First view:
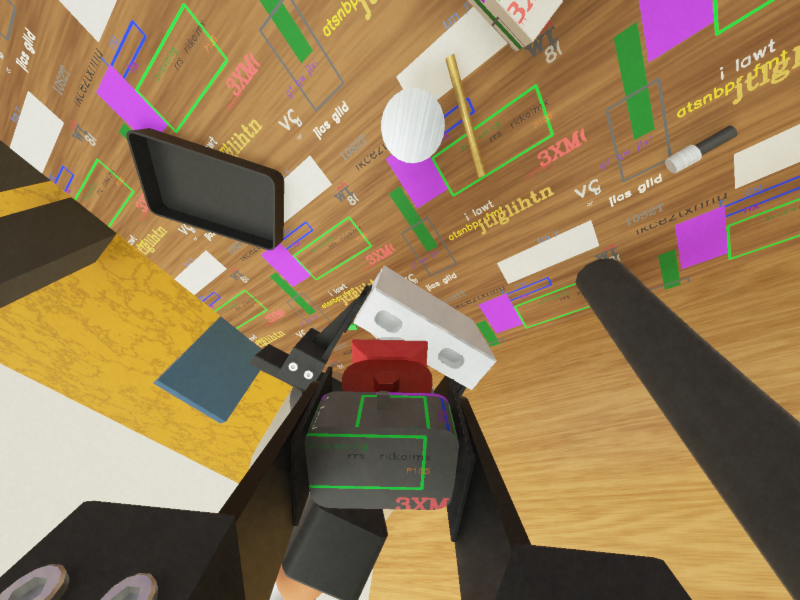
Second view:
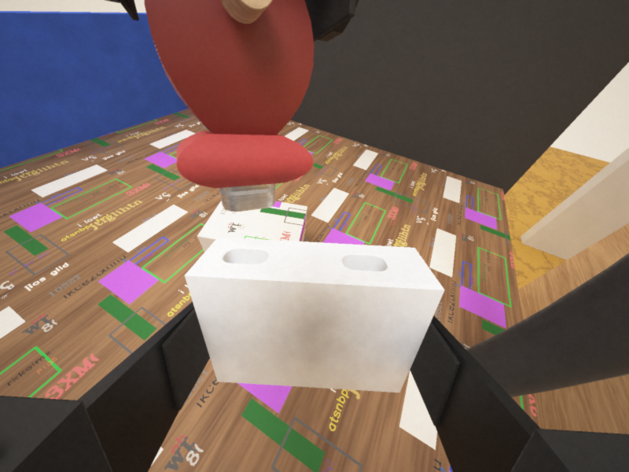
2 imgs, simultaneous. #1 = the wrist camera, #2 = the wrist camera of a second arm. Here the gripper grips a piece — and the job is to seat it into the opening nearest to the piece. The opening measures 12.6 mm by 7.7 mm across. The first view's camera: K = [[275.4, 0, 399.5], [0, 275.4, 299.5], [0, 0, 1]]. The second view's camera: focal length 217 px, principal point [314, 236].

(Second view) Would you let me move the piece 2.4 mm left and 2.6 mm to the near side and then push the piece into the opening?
Not yet. That move goes the wrong way. Twist the piece 31° clockwise, as seen from its tail end. Shift the piece 2.4 mm left and 2.6 mm to the far side. Then slide it straight in.
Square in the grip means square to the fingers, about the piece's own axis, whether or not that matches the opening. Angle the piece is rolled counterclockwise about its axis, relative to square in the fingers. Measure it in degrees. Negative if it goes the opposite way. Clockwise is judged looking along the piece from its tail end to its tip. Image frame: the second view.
4
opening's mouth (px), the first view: [388, 321]
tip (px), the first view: [390, 345]
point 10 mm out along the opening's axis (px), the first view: [387, 331]
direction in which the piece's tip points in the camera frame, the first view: [0.00, -0.32, 0.95]
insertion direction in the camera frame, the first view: [0.02, -0.32, 0.95]
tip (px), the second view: [249, 204]
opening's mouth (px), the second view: [246, 255]
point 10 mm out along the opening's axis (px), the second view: [242, 223]
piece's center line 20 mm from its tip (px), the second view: [241, 109]
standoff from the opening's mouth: 15.9 mm
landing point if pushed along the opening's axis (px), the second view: [255, 259]
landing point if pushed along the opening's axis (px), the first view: [392, 328]
